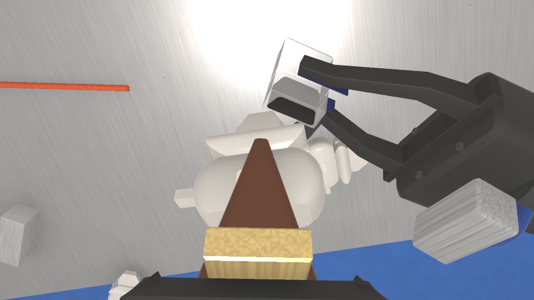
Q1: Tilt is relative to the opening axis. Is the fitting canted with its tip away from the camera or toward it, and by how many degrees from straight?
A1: Tip away from the camera, 5°
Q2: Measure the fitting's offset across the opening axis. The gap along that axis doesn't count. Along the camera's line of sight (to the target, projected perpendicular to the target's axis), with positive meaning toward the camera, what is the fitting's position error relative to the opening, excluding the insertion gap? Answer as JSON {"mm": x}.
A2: {"mm": 13}
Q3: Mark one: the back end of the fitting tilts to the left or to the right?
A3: right
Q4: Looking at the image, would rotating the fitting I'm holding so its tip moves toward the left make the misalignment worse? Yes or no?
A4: Yes
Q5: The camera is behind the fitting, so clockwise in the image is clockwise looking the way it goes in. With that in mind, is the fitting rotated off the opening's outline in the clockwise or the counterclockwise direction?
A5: It's rotated off in the counterclockwise direction.
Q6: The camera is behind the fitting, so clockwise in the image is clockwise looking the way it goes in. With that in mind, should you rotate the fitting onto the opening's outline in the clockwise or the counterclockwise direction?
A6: Rotate it in the clockwise direction.
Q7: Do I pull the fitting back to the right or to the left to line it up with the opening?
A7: right
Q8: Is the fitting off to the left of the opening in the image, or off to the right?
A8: It's off to the left.
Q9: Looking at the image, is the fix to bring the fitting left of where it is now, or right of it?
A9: The fix is to bring it right.
